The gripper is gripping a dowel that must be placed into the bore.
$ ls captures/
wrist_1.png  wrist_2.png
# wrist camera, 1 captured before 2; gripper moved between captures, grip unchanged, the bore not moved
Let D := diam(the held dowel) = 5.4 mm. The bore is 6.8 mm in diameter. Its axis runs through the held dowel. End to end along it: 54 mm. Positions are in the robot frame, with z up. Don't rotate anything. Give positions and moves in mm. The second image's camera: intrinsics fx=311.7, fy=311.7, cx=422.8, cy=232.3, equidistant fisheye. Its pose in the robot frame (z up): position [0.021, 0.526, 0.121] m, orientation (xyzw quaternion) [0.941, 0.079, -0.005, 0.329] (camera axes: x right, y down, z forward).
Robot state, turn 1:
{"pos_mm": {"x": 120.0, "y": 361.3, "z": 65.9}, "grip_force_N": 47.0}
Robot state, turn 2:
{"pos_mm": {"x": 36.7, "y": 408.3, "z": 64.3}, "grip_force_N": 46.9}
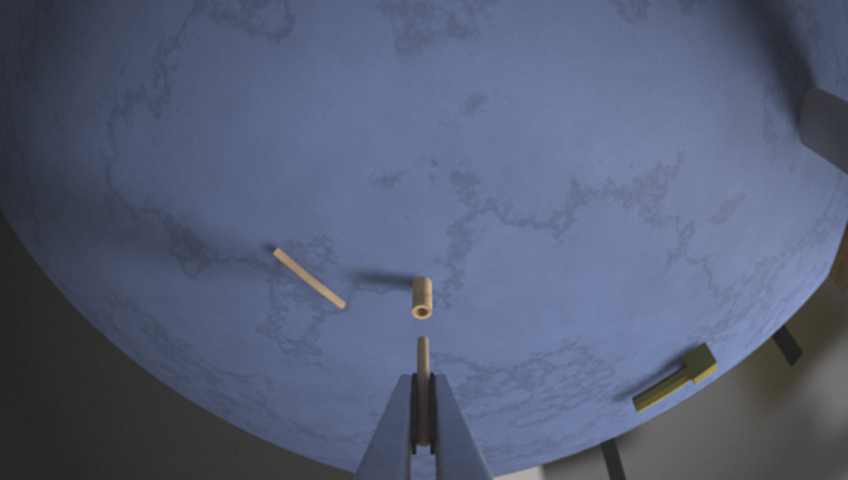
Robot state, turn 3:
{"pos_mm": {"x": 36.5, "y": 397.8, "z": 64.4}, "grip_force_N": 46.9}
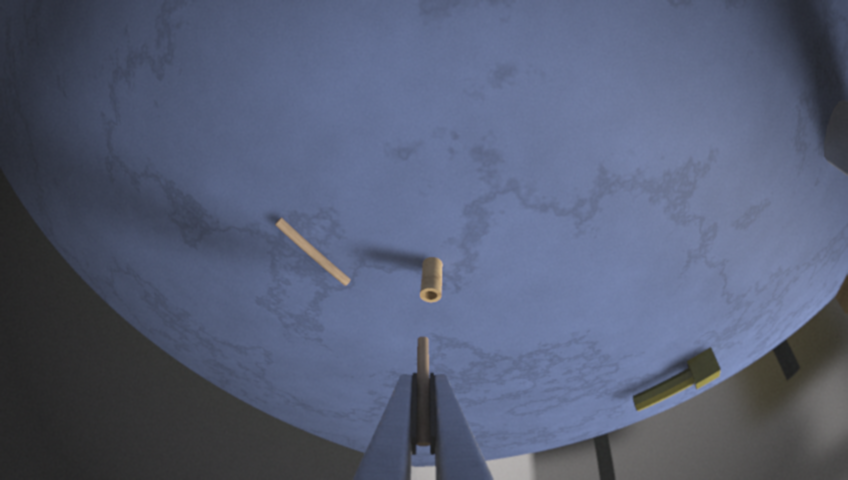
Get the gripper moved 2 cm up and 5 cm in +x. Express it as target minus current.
{"x": 50.0, "y": 0.0, "z": 20.0}
